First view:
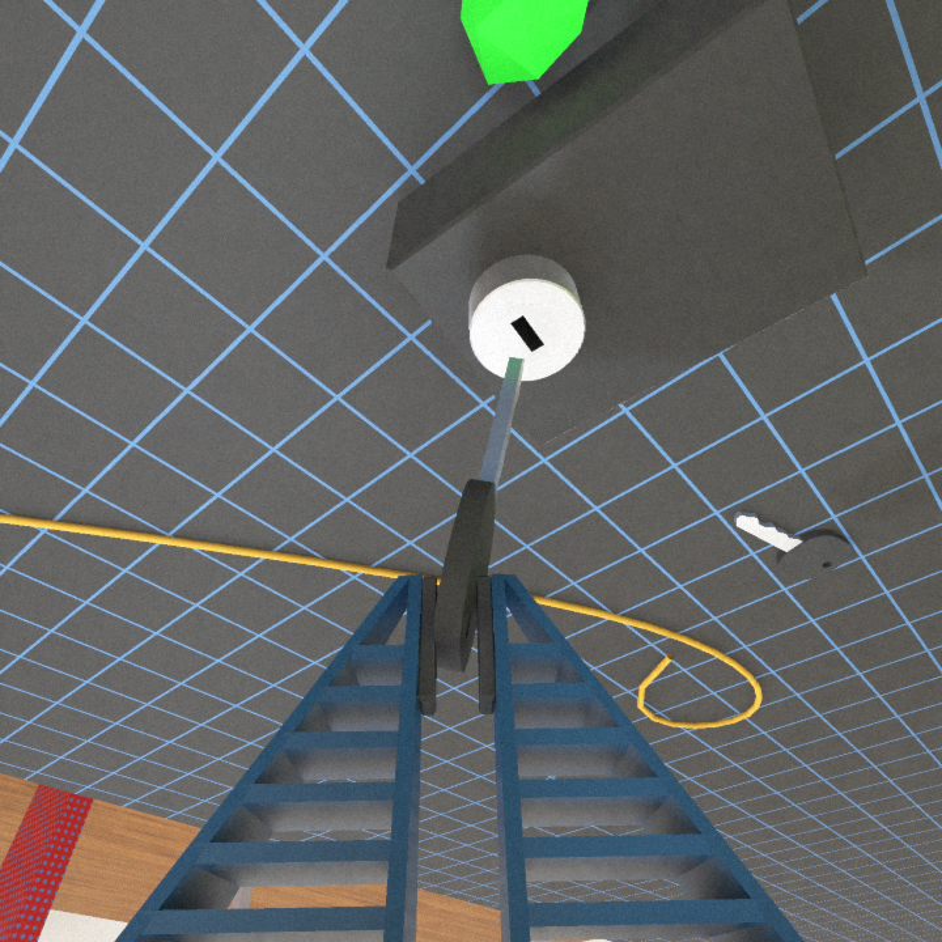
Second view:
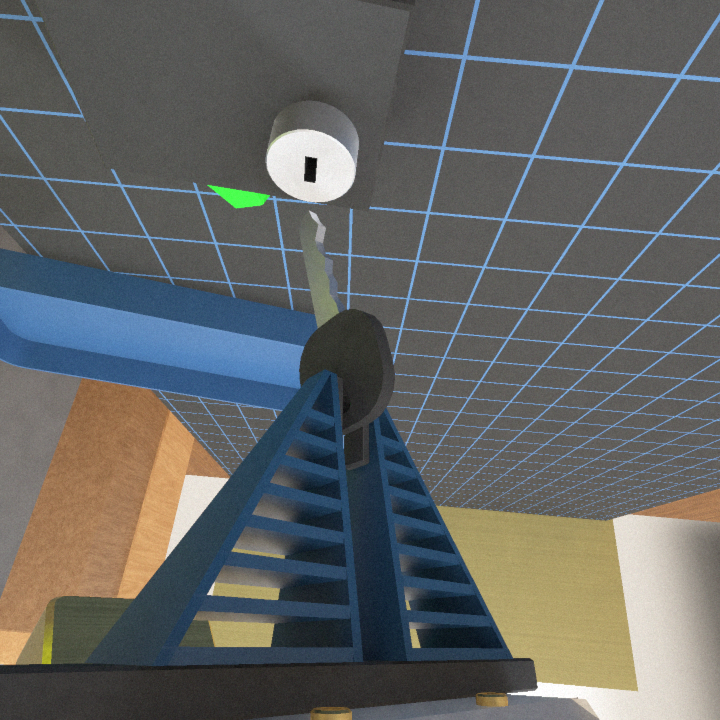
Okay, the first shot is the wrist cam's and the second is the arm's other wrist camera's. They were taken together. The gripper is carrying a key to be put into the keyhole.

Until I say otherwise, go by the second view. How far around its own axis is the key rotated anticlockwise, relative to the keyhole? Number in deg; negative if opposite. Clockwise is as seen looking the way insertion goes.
-35
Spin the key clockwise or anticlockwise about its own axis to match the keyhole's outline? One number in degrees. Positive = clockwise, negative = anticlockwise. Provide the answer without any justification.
-35
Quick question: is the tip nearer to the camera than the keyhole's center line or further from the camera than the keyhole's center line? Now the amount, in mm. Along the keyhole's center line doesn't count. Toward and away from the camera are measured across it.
Further, 3 mm
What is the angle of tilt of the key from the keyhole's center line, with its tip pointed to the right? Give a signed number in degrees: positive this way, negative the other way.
-16
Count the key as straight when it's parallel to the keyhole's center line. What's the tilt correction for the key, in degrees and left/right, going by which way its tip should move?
16° right
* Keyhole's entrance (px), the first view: (527, 334)
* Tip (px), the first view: (517, 362)
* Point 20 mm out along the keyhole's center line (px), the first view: (536, 390)
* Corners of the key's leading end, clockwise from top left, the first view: (511, 356), (524, 358), (523, 367), (510, 366)
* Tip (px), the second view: (309, 215)
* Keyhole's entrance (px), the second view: (310, 169)
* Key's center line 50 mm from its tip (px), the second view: (346, 387)
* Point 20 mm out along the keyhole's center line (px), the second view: (300, 226)
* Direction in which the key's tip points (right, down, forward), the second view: [-0.20, -0.89, 0.41]
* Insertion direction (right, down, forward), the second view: [0.08, -0.89, 0.44]
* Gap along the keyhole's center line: 13 mm
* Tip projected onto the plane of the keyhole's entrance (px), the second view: (315, 179)
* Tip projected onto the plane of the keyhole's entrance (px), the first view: (513, 327)
